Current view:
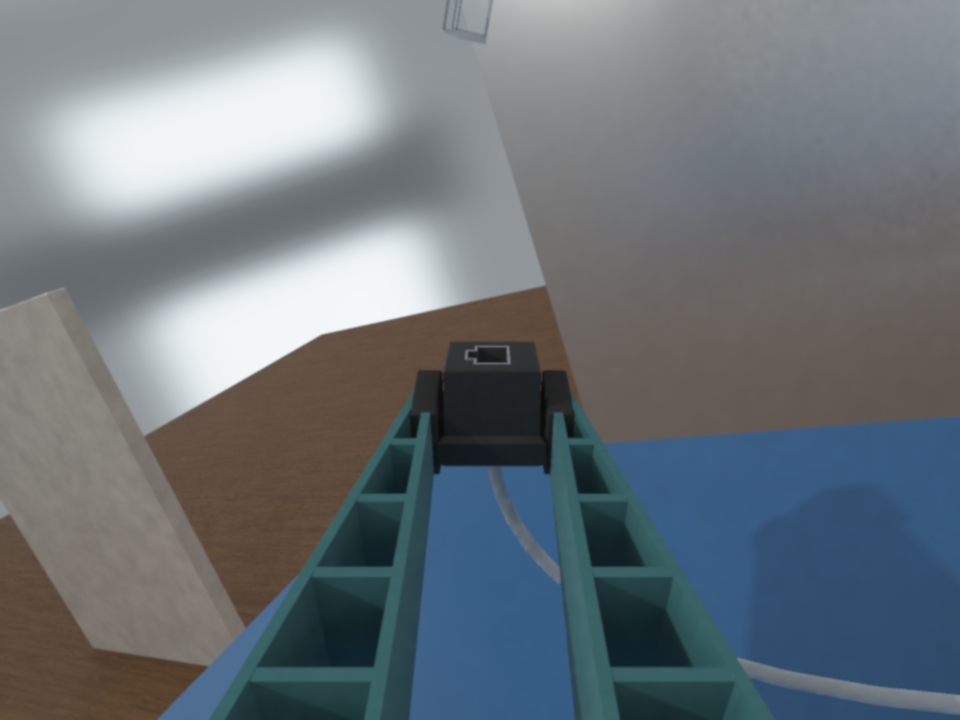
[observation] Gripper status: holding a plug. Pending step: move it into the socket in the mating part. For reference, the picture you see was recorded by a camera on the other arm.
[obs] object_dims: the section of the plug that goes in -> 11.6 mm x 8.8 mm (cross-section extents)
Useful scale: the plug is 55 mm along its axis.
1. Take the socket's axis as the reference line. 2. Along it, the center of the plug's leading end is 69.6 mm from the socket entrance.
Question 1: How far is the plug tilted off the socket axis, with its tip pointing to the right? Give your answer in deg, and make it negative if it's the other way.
-11

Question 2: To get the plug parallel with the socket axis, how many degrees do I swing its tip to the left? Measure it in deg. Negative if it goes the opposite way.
-11

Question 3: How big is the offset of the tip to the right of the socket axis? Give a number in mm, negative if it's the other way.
-4.8

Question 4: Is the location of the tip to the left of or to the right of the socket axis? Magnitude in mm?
Left, 4.8 mm

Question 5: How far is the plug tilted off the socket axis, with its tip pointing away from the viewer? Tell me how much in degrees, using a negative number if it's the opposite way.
0

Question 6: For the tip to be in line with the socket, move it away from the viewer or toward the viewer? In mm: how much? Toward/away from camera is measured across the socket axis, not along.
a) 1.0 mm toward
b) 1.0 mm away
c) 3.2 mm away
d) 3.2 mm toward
d

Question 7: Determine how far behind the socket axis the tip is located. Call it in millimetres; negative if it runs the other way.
3.2

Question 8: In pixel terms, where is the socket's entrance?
[492, 354]

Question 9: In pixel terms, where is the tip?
[469, 36]

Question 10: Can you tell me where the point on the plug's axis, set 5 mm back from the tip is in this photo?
[473, 10]

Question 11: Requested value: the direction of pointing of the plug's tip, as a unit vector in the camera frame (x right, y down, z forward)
[-0.19, 0.93, 0.31]

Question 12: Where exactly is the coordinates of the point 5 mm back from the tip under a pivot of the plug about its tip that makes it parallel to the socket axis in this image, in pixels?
[468, 10]

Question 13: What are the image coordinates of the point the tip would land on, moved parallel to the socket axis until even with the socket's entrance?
[472, 350]
